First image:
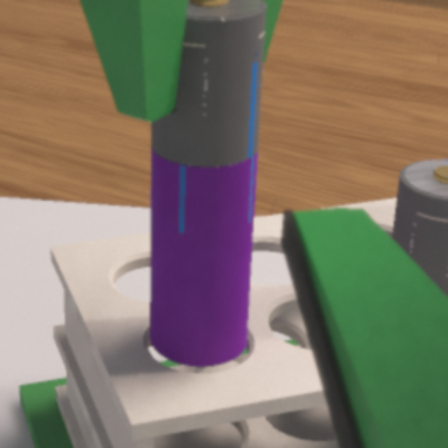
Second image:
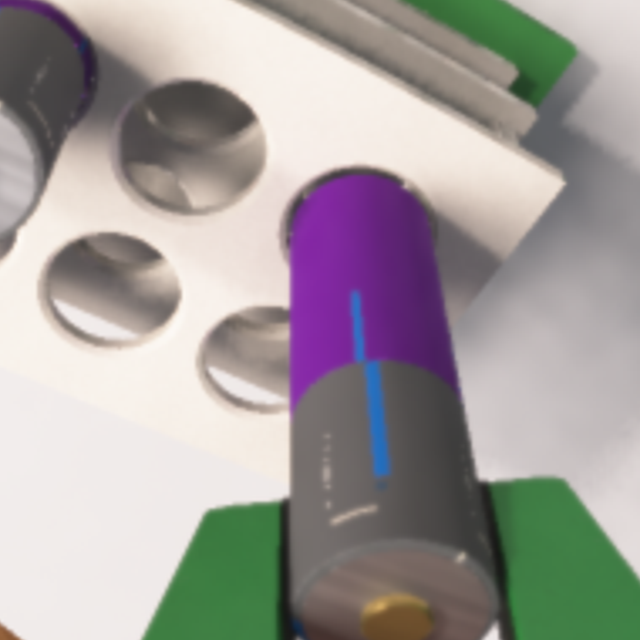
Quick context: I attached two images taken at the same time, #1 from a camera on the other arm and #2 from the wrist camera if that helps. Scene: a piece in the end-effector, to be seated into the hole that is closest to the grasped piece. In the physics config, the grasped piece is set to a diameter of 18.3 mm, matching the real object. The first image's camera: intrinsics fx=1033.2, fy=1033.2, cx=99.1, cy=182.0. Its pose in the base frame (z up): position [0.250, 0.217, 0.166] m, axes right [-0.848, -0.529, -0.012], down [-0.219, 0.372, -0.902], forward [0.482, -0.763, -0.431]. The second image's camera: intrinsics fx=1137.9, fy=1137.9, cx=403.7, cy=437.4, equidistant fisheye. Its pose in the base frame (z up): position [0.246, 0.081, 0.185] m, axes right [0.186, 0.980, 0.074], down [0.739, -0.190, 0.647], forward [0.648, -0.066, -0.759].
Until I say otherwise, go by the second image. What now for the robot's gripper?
It's lined up and straight, so slide it straight in.
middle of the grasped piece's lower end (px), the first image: (198, 339)
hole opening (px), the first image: (198, 340)
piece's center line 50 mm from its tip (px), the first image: (206, 89)
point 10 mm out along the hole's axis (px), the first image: (200, 294)
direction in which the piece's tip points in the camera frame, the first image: [0.01, 0.90, 0.43]
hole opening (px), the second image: (358, 234)
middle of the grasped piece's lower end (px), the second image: (360, 235)
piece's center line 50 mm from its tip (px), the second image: (385, 498)
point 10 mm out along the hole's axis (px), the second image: (361, 275)
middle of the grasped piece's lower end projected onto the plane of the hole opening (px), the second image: (360, 234)
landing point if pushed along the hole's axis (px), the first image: (198, 340)

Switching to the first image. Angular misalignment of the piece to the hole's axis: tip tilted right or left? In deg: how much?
right, 0.1 degrees
